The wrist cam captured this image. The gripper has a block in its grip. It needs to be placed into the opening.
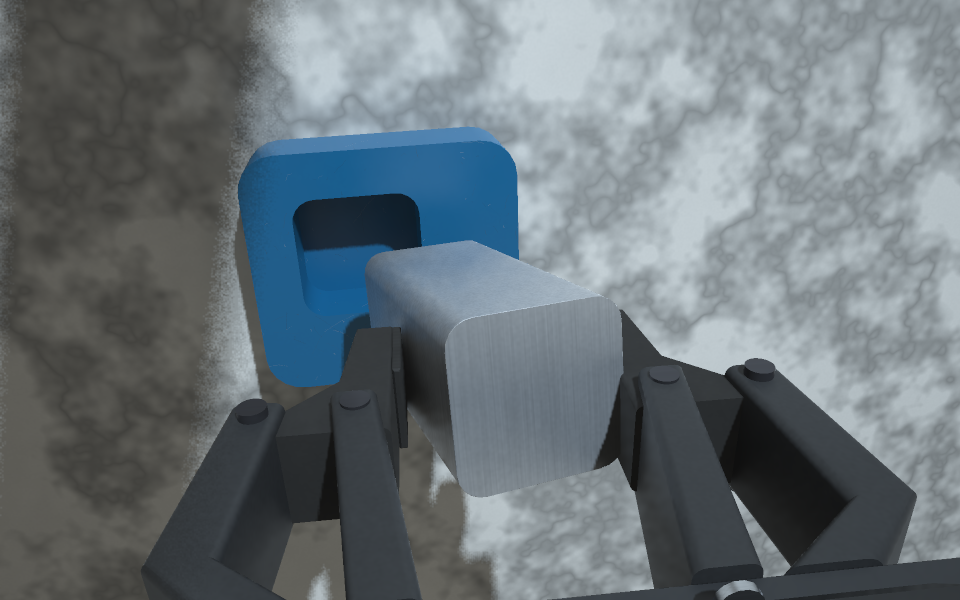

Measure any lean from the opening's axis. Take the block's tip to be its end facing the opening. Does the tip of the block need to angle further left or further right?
Further right

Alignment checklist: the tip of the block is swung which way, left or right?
left

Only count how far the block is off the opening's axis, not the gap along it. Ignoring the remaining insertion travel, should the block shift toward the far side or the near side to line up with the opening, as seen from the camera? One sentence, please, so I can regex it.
It should shift toward the near side.

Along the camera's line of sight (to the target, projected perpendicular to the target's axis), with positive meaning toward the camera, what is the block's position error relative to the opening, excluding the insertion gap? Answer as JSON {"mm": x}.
{"mm": -7.1}

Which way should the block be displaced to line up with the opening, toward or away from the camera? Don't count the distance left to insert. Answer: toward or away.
toward

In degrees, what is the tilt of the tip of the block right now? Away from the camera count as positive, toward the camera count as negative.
+9.4°

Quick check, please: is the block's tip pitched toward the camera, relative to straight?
No

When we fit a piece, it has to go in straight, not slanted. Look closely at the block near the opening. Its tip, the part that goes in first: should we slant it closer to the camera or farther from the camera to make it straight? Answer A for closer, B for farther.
A

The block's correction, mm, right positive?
-15.1 mm

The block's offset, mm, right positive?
15.1 mm
